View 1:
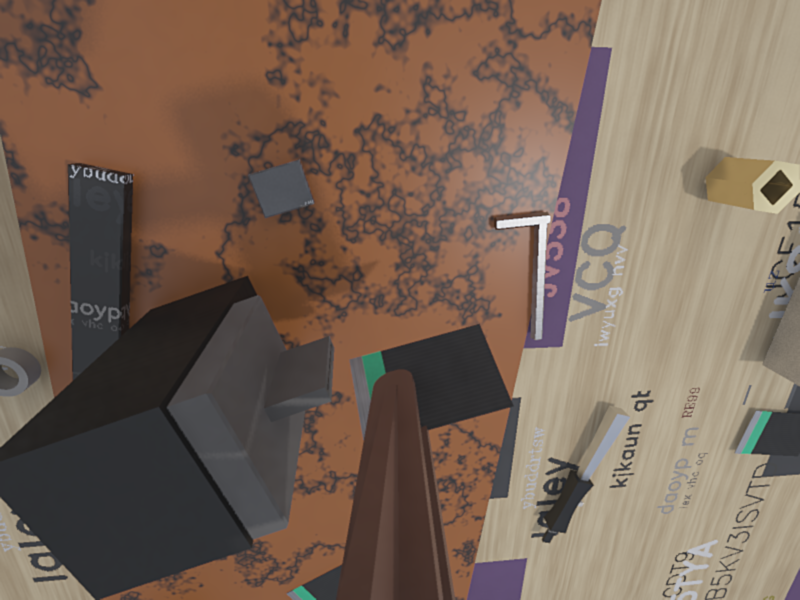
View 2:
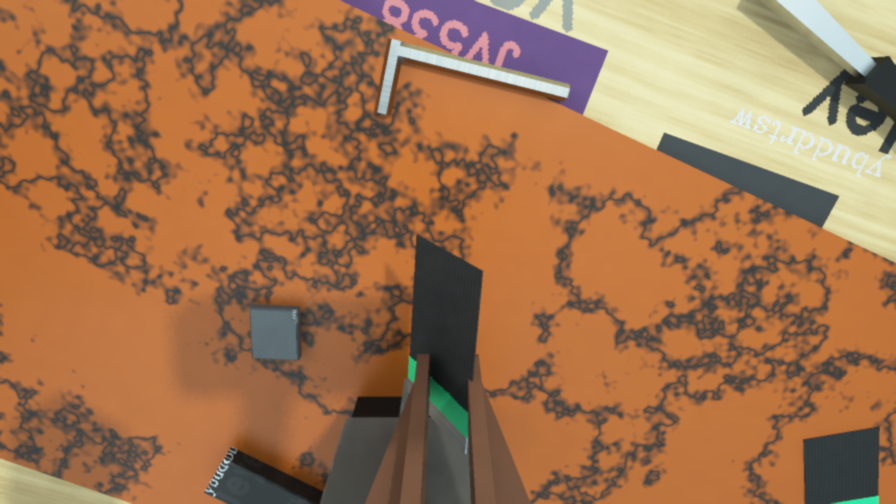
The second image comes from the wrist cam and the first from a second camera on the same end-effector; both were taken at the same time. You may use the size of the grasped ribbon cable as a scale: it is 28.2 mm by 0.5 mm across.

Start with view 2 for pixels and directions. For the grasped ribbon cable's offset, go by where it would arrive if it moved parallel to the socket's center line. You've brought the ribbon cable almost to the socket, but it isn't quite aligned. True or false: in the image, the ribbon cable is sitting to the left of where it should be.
False
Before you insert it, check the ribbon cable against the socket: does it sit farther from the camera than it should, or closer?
Closer
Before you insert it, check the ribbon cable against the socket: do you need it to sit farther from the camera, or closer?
Farther
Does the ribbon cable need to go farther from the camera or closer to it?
Farther from the camera, by 13.7 mm.
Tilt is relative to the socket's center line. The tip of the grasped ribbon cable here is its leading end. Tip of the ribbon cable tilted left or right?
Left
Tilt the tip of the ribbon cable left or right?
Right
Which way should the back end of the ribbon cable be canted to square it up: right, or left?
It should be canted left.
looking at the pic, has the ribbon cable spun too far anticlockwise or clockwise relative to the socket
anticlockwise
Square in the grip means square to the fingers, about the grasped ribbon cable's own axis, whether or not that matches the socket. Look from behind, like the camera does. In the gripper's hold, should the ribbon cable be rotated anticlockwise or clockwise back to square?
It should be rotated clockwise by 30 degrees.
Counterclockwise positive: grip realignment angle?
-30°
